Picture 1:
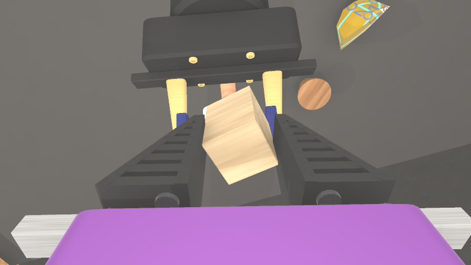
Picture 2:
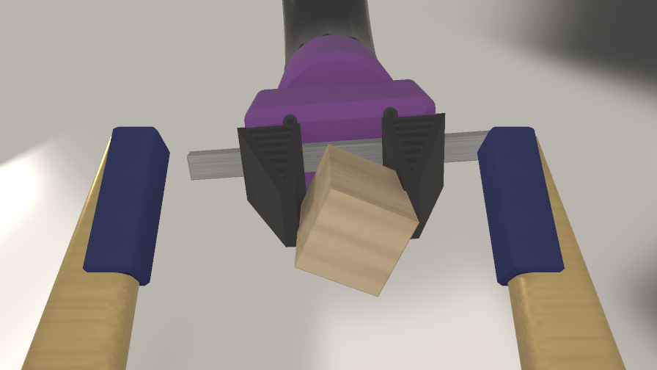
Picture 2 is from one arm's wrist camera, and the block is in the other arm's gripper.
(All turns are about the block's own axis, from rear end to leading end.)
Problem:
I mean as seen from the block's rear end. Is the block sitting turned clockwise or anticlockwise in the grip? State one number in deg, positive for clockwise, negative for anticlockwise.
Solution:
-27.1
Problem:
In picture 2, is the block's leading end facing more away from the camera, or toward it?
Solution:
toward
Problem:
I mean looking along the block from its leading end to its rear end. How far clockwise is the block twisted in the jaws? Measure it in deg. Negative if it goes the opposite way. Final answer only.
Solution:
27.1
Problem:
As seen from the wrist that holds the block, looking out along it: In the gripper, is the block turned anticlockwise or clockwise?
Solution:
anticlockwise
